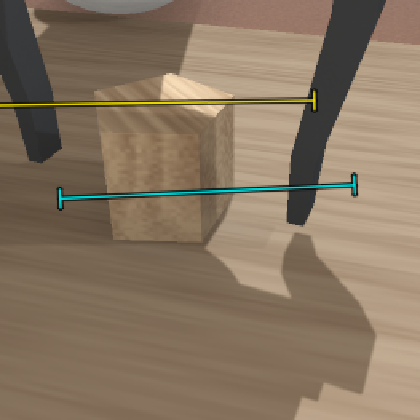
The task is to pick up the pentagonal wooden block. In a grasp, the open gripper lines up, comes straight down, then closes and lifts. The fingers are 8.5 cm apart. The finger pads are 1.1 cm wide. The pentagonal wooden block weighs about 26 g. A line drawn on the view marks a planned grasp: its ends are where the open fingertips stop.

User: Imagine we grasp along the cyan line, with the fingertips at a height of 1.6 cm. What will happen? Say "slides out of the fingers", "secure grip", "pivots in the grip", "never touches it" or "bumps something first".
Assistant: secure grip
